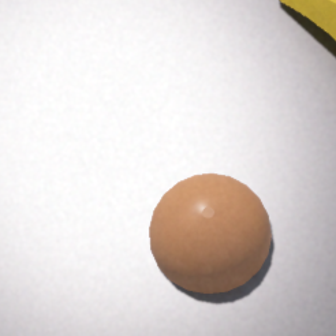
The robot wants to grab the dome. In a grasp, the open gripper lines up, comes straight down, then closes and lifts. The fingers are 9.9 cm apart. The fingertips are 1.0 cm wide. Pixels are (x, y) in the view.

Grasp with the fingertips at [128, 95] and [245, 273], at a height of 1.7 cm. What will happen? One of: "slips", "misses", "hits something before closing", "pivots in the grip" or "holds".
slips
